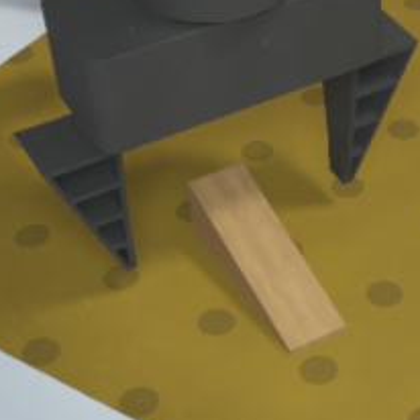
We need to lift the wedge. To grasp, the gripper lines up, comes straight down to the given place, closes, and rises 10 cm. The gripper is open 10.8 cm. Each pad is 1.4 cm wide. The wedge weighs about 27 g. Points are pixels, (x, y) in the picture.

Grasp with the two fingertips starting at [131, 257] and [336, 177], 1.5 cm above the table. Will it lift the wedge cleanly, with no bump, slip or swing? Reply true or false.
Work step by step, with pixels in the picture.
Way in: clear.
The fingers overlap it by 1.2 cm from their tips.
Width at the pads: 2.8 cm
Once gripped, the pads press on it head-on.
Weight: about 27 g
Center of mass: [252, 245], 1.7 cm horizontally from the middle of where it's gripped
The pads can hold that.
Answer: true
